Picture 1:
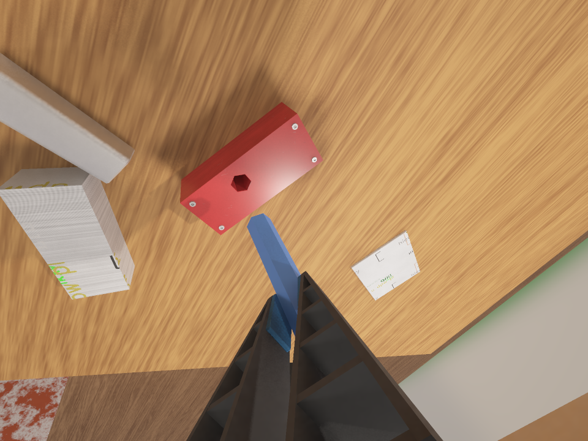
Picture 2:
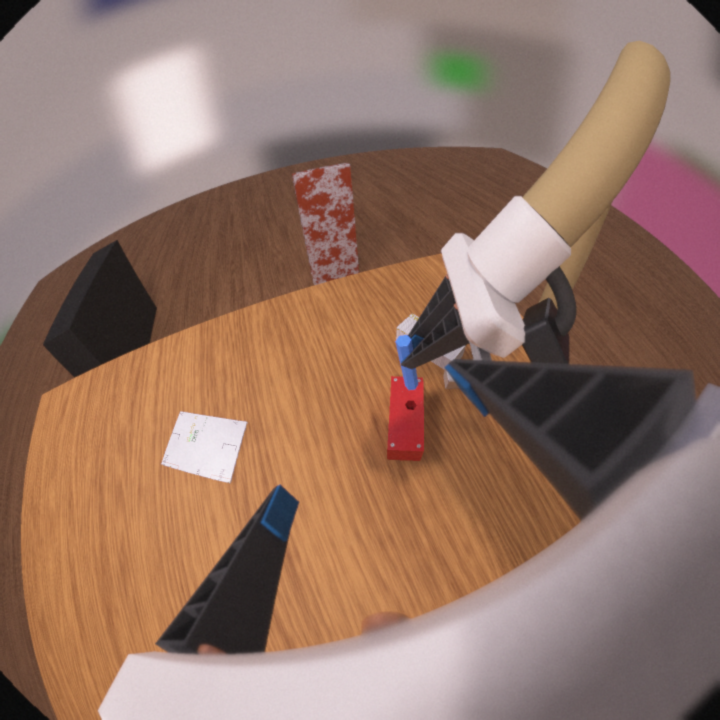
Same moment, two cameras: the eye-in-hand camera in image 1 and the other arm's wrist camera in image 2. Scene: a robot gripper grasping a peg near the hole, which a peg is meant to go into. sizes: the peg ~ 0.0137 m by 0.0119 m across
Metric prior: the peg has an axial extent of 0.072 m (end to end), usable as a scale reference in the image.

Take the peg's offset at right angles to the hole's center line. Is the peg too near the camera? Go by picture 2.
Yes
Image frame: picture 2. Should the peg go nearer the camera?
No
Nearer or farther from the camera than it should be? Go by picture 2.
nearer
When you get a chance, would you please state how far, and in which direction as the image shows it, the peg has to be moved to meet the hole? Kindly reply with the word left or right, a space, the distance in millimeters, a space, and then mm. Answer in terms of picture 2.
right 2.4 mm
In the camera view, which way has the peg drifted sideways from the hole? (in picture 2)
To the left
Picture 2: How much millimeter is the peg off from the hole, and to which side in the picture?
2.4 mm to the left
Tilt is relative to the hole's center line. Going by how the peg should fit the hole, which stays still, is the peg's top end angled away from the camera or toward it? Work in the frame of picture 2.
The top end is angled 2 degrees toward the camera.
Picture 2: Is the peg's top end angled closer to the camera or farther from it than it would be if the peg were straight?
It's angled closer to the camera.
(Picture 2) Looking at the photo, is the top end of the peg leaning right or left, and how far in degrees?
Left, 10°
